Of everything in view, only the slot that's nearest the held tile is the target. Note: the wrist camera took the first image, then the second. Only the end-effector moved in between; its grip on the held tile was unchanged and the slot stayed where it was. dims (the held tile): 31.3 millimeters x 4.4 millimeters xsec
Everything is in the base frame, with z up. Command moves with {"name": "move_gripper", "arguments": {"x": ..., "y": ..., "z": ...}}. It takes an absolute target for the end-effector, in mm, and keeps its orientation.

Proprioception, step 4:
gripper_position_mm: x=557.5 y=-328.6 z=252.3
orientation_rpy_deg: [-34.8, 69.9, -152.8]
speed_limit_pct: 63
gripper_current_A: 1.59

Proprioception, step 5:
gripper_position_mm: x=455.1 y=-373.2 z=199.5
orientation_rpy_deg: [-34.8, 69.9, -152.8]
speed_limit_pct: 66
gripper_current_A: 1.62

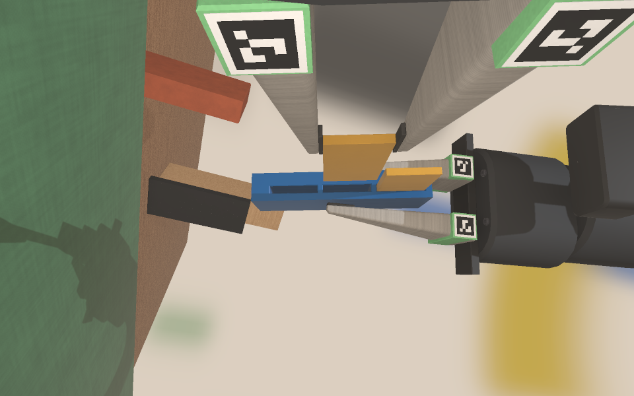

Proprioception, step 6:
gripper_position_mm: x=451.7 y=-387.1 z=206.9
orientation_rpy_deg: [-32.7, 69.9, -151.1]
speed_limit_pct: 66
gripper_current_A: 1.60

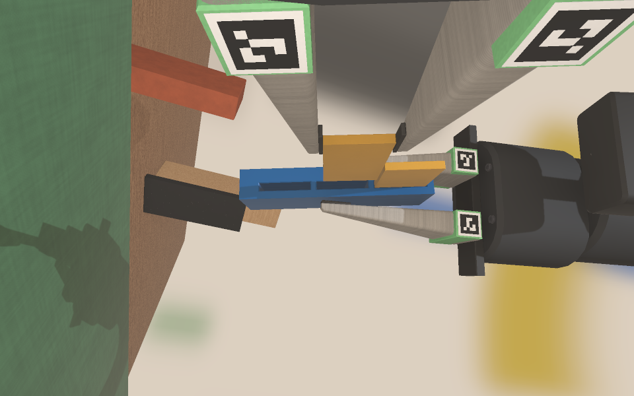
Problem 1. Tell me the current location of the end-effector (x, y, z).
x=451.7 y=-387.1 z=206.9
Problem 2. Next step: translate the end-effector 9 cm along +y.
{"name": "move_gripper", "arguments": {"x": 451.7, "y": -297.1, "z": 206.9}}
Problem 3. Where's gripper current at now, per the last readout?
1.60 A
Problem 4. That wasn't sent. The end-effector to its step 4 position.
{"name": "move_gripper", "arguments": {"x": 557.5, "y": -328.6, "z": 252.3}}
